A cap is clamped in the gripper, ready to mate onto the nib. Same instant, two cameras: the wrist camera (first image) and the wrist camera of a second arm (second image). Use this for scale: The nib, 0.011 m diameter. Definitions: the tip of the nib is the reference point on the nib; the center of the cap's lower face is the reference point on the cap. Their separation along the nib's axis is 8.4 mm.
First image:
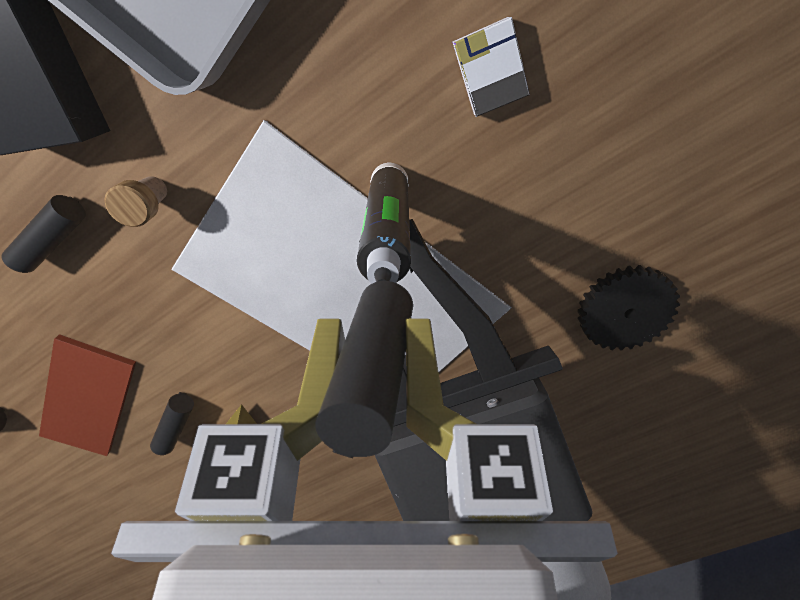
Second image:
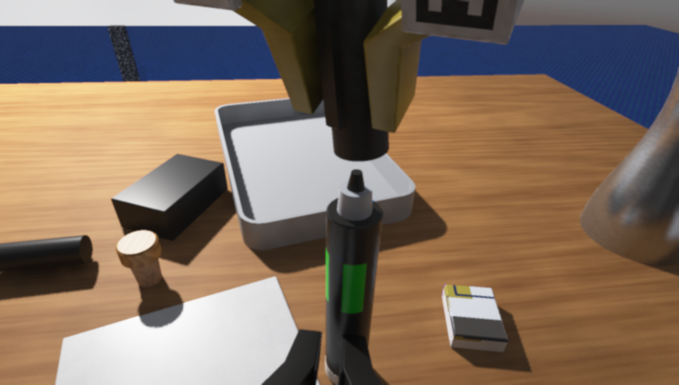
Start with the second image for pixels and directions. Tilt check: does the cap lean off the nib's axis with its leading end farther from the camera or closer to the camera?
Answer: Closer
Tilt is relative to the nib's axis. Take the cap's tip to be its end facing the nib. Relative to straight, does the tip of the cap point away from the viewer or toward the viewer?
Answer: toward
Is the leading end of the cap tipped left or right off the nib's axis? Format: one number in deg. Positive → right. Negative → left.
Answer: 6
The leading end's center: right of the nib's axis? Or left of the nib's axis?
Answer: Right
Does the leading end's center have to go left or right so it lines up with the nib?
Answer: Left
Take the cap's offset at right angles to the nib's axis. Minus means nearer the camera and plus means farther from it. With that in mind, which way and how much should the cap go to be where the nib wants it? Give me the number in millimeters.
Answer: +2 mm
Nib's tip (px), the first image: (382, 283)
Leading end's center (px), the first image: (386, 303)
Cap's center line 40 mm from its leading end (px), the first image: (360, 405)
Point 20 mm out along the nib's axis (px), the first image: (379, 322)
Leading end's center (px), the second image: (361, 149)
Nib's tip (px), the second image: (356, 171)
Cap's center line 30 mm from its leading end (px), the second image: (355, 34)
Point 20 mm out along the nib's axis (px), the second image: (360, 107)
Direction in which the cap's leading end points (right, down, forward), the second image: [0.08, 0.86, 0.51]
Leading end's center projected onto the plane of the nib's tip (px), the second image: (359, 175)
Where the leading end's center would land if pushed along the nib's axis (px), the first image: (387, 288)
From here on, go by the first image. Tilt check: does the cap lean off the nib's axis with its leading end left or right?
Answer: Right
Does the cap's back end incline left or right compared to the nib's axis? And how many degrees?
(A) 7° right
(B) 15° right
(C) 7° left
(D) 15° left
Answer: C
